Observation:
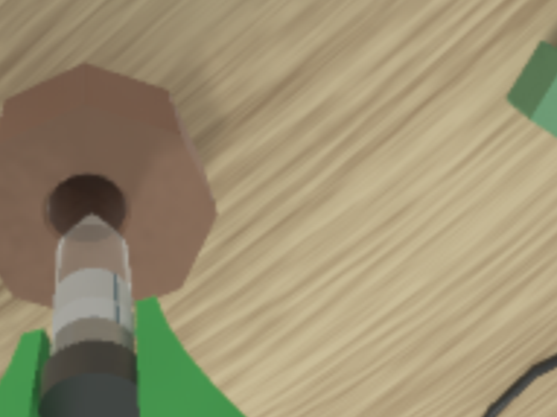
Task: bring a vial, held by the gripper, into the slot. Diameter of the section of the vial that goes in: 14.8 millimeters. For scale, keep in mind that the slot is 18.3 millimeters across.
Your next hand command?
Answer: It's lined up and straight, so push it straight in.
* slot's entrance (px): (86, 211)
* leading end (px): (92, 221)
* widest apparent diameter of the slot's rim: 80 px
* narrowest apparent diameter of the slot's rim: 68 px
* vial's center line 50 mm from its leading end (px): (94, 370)
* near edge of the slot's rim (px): (86, 176)
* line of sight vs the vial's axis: 31°
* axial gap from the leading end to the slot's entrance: 0.3 cm
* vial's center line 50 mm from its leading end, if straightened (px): (94, 372)
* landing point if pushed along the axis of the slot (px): (91, 214)
